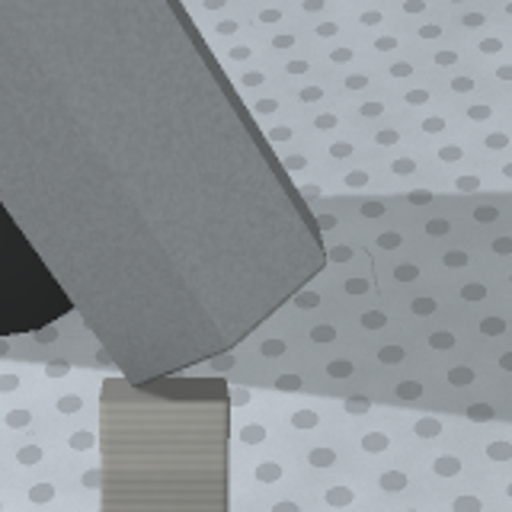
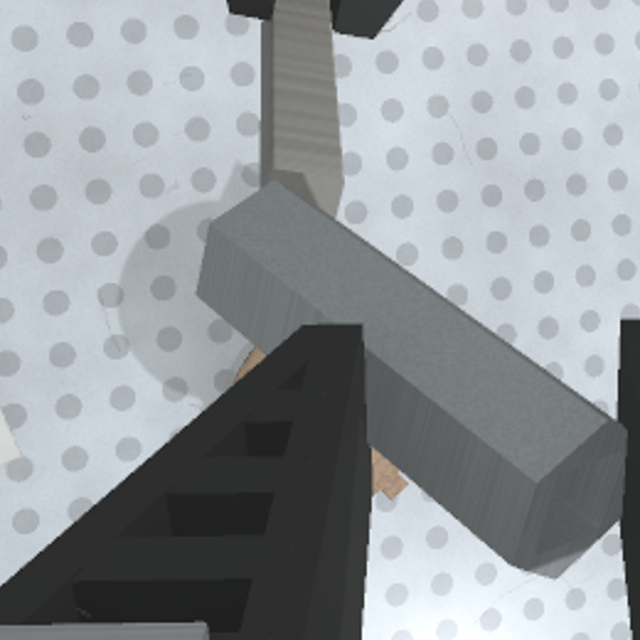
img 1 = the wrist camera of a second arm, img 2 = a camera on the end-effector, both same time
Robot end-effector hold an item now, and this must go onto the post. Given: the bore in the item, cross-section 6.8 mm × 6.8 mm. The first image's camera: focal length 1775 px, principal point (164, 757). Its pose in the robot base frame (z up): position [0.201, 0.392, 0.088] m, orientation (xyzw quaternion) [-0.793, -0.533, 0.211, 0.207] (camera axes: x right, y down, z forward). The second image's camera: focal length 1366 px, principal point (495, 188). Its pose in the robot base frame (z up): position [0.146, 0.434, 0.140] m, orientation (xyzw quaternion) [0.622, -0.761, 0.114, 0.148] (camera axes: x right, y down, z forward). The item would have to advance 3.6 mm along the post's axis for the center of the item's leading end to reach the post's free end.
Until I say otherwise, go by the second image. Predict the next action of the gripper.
Swing the item's rear end 35 deg to the left, pivoting on its leading end. Roll it 3 deg anticlockwise, as seen from its rear end. Move the item 3.7 mm to the right and 2.0 mm nearer to the camera. Then guide it straight on.
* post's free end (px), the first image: (164, 389)
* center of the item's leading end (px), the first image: (229, 308)
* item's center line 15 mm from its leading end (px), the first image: (56, 47)
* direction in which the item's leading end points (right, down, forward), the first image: [0.56, 0.71, 0.43]
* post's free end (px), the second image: (301, 204)
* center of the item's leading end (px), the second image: (257, 248)
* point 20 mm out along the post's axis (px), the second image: (306, 355)
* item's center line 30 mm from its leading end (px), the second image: (500, 439)
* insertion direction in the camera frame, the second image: [-0.14, -0.55, 0.83]
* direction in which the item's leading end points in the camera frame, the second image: [-0.68, -0.42, 0.60]
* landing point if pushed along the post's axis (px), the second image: (257, 224)
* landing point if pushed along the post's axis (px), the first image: (228, 379)
